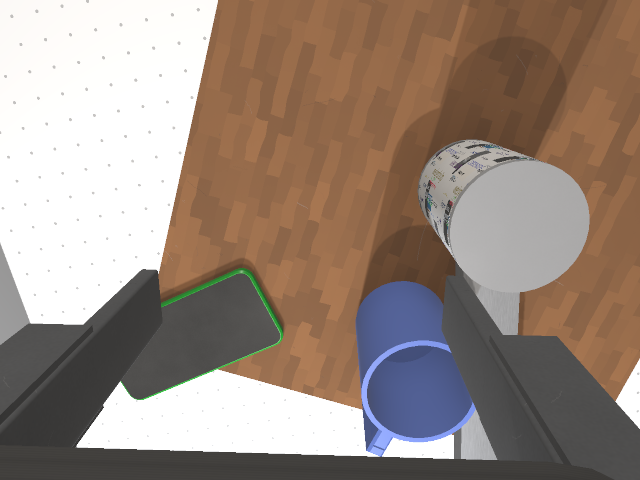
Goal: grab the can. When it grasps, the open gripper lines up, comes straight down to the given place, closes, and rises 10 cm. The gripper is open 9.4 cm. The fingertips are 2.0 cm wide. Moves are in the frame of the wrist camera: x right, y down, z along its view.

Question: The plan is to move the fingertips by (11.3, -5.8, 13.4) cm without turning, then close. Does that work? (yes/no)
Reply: yes
